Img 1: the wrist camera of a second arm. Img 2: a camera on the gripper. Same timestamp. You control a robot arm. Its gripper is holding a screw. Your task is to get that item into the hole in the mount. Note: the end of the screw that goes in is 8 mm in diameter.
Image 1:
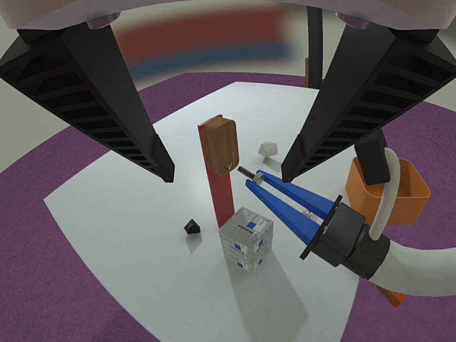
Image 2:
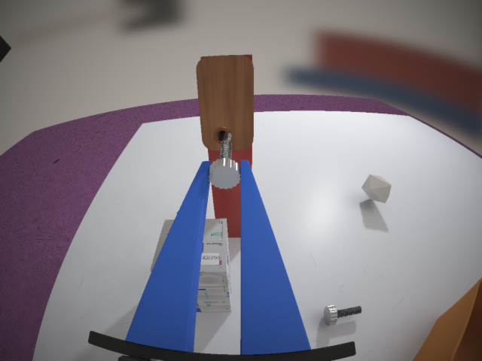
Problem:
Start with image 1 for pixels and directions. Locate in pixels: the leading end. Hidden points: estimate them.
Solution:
[239, 168]
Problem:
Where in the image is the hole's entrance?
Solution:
[228, 165]
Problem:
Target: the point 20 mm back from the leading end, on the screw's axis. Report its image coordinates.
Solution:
[251, 175]
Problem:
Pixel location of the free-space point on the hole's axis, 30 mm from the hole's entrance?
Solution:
[245, 173]
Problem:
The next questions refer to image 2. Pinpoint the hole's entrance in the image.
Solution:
[222, 136]
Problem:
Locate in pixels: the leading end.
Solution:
[226, 144]
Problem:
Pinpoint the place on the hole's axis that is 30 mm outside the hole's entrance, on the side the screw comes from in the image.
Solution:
[218, 152]
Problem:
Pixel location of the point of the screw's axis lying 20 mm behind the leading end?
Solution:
[225, 162]
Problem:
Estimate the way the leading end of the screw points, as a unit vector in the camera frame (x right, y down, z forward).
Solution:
[-0.01, -0.70, 0.72]
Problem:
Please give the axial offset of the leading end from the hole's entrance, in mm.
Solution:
15.5
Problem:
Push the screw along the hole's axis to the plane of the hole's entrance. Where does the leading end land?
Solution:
[227, 136]
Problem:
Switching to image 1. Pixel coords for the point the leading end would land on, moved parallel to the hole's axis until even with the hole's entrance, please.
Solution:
[230, 164]
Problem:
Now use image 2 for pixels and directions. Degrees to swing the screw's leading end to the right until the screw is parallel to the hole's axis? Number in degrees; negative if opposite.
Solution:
3
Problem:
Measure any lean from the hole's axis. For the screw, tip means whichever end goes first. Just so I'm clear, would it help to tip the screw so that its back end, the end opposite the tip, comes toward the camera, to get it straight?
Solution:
Yes
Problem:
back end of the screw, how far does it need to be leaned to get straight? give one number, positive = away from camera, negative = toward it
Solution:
-11°
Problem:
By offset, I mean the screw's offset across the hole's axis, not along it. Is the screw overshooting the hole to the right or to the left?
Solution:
right
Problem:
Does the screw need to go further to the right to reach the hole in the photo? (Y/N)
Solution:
N
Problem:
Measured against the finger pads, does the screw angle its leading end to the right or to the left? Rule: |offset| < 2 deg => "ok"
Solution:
ok
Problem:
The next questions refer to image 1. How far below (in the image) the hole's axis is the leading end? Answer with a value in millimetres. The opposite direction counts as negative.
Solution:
-2.6
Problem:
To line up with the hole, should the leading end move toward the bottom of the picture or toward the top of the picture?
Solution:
down
